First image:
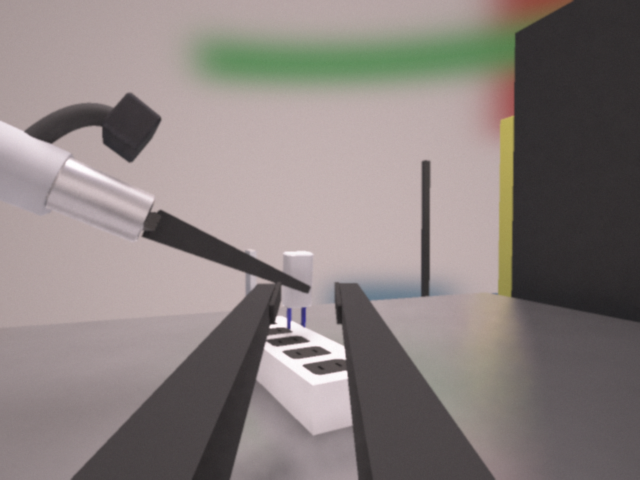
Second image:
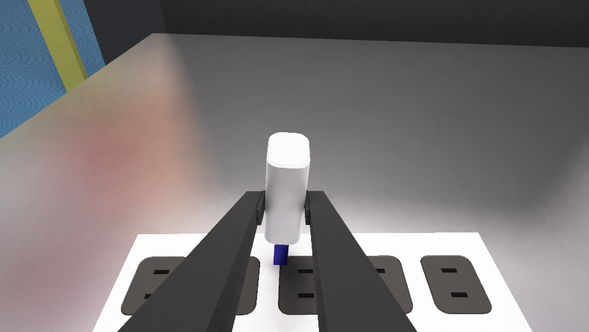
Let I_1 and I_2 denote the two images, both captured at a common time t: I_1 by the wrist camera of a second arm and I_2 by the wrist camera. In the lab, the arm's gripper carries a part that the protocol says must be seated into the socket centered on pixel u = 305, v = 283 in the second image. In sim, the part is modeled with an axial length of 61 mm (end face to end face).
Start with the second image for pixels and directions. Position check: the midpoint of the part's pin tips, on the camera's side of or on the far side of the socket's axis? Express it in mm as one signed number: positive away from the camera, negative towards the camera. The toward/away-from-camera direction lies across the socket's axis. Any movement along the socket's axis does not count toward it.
12.1
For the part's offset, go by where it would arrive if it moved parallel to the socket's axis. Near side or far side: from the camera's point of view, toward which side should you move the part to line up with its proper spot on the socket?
Near side
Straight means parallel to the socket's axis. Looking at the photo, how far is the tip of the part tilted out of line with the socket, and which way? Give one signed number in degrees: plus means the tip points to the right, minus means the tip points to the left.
-5°
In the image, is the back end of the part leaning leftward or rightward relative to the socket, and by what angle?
Rightward, 5°
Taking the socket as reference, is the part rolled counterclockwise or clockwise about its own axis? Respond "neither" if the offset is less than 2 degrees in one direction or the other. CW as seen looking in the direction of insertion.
neither
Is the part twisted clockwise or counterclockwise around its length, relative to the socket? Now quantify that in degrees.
0 degrees
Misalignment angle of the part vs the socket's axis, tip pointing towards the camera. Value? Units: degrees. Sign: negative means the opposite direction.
0
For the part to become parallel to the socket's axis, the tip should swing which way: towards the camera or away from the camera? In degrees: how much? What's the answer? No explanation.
0 degrees
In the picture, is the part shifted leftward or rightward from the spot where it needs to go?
It's shifted leftward.
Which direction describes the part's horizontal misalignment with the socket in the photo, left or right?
Left
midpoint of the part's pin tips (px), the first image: (295, 327)
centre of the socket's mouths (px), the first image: (287, 340)
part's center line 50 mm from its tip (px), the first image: (297, 266)
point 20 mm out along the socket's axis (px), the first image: (287, 315)
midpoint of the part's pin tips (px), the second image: (280, 253)
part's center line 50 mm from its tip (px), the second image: (287, 170)
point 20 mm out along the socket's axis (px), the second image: (306, 255)
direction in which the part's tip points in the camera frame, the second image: [-0.08, 0.80, 0.59]
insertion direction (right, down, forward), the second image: [0.00, 0.80, 0.60]
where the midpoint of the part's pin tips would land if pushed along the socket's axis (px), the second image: (280, 261)
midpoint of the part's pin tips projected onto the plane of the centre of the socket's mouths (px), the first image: (295, 335)
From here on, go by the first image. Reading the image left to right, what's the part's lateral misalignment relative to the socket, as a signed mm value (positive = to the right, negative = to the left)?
+6.4 mm
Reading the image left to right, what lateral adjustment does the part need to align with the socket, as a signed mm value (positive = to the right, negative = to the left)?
-6.4 mm
